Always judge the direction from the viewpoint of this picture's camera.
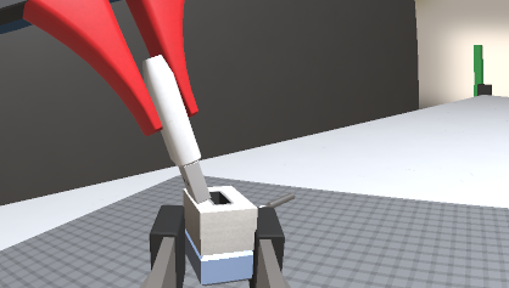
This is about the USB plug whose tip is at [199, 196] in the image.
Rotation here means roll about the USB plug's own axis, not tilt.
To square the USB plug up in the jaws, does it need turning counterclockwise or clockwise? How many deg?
counterclockwise, 20°

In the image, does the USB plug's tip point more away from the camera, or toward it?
away

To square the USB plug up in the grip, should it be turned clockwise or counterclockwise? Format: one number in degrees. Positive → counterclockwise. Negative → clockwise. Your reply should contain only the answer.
20
